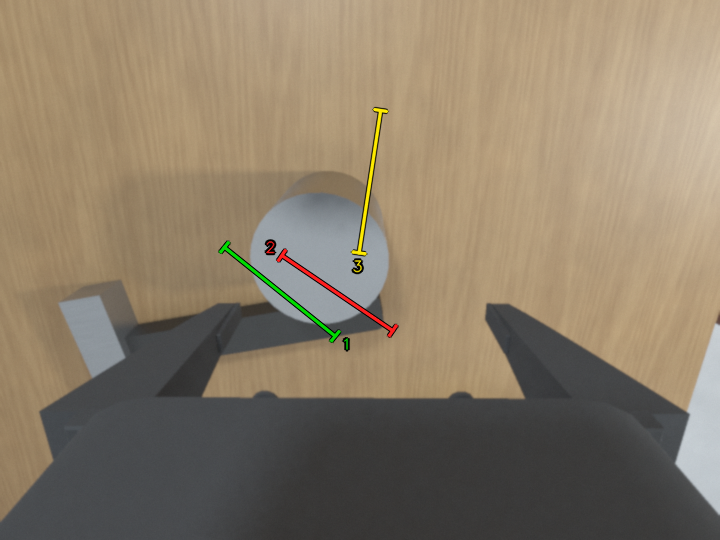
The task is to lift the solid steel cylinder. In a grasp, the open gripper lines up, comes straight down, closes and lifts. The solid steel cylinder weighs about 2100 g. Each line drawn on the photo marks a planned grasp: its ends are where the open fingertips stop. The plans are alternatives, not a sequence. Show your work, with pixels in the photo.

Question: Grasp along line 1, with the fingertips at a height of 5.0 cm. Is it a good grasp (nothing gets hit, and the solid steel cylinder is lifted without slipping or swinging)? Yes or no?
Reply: Open fingertips: (224, 247) and (335, 336)
Way in: clear.
The fingers overlap it by 2.3 cm from their tips.
They meet a corner or a slope.
That's too steep for friction to hold.
Answer: No

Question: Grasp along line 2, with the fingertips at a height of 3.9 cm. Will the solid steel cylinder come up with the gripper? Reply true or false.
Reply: Open fingertips: (281, 255) and (392, 330)
Way in: a finger hits the solid steel cylinder at (271, 270).
Answer: false
